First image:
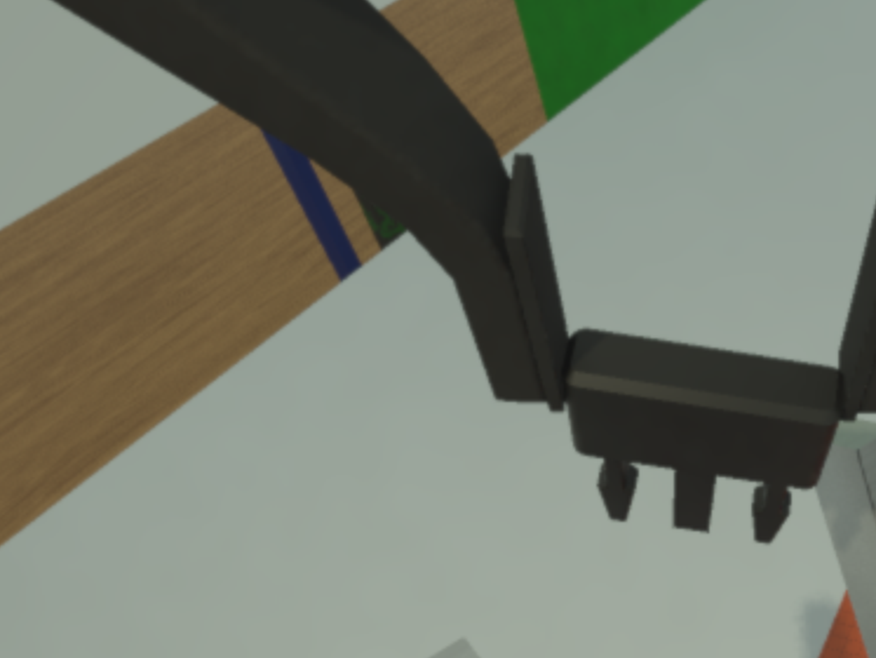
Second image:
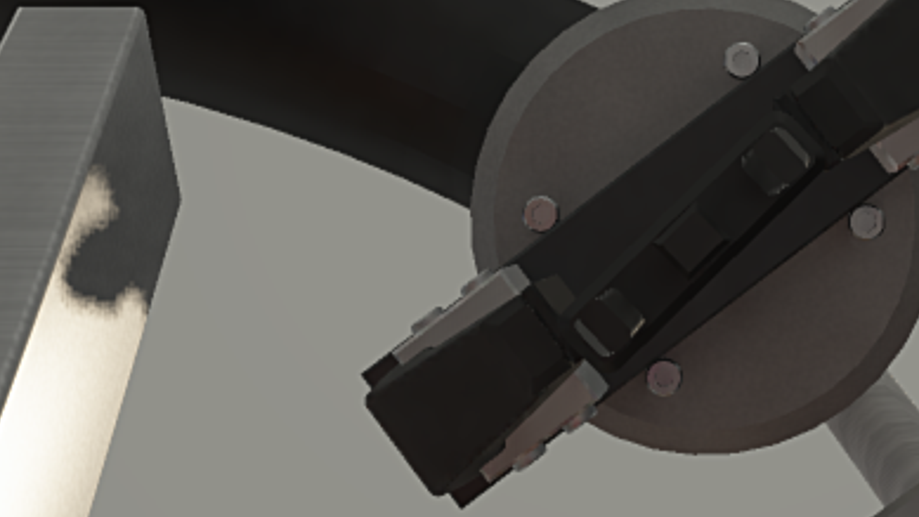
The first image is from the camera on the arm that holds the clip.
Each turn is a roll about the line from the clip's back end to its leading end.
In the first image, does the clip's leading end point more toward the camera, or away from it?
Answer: Away
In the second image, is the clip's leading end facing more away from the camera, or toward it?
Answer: Toward
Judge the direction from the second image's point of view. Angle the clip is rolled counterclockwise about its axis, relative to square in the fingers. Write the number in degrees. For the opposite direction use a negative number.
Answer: 7
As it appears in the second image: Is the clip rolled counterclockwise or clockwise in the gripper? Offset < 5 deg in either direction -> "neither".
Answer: Counterclockwise
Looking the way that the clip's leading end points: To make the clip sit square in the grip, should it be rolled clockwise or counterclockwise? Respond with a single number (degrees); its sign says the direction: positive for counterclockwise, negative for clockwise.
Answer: 7
